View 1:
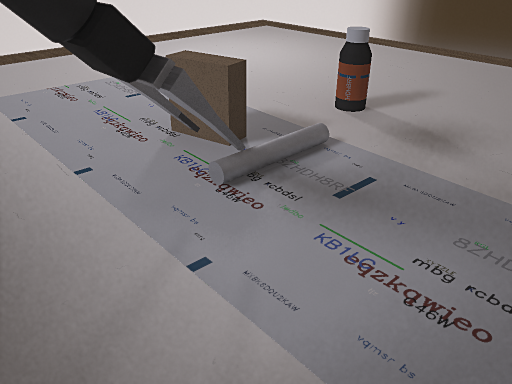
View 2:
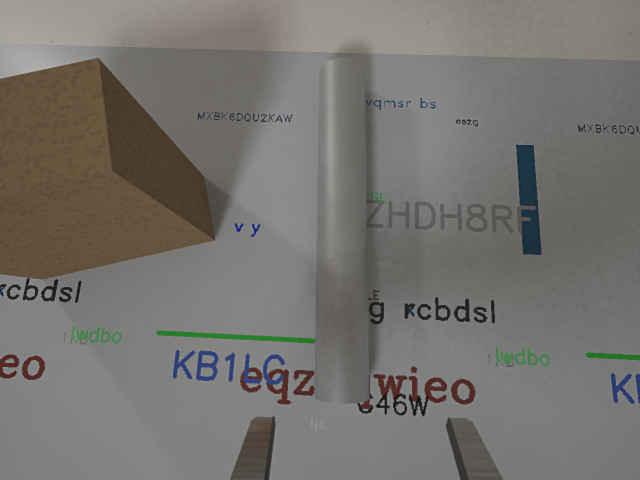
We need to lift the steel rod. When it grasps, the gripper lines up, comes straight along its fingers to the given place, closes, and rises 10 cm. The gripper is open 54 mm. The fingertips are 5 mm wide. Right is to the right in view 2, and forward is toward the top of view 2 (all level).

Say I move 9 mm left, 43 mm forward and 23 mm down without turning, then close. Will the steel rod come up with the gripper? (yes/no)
no

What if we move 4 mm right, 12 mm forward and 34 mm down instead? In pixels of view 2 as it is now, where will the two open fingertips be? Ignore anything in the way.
[296, 365] and [427, 365]
